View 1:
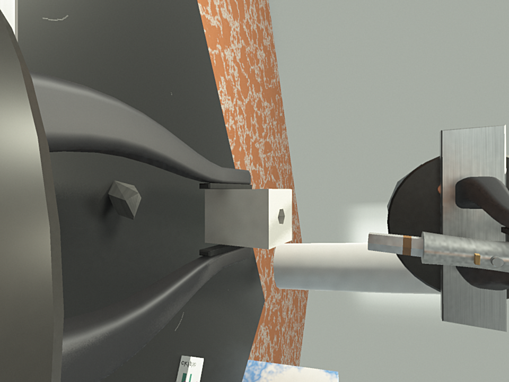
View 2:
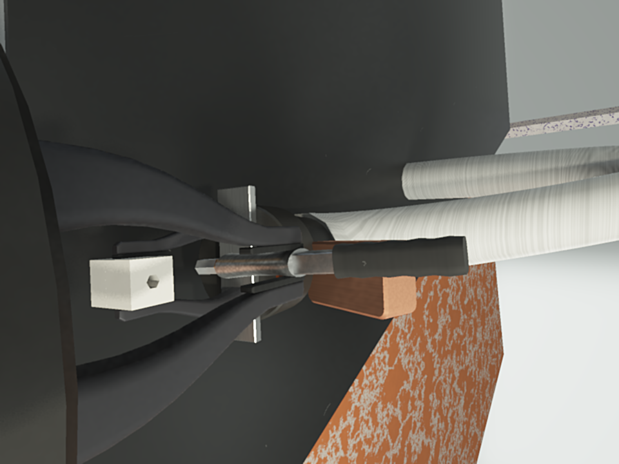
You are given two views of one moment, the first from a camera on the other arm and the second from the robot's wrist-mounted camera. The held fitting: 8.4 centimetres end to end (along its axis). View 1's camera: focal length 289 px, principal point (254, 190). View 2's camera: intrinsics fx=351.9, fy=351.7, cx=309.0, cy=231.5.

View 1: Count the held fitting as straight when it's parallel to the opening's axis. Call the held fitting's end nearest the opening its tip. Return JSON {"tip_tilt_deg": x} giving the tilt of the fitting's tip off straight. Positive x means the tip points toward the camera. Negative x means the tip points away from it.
{"tip_tilt_deg": 2}
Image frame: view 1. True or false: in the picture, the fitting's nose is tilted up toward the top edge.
True
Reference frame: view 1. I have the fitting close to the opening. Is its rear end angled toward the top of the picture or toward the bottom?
Bottom
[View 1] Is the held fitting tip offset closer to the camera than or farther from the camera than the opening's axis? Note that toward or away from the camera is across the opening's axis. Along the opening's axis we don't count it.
farther
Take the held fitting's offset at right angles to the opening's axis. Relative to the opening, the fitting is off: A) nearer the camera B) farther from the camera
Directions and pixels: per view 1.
B
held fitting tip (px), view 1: (368, 241)
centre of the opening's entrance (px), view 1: (281, 216)
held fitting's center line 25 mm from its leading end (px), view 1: (475, 253)
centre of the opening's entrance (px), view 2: (153, 281)
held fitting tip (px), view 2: (200, 266)
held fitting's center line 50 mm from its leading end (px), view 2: (331, 261)
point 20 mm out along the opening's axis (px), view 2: (191, 283)
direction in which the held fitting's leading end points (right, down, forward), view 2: [-0.87, 0.08, 0.49]
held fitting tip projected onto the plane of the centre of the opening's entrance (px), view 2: (148, 266)
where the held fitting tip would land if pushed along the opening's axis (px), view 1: (283, 234)
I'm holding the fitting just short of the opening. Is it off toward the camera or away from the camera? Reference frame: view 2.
It's off toward the camera.
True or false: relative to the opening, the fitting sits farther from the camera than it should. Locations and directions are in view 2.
False
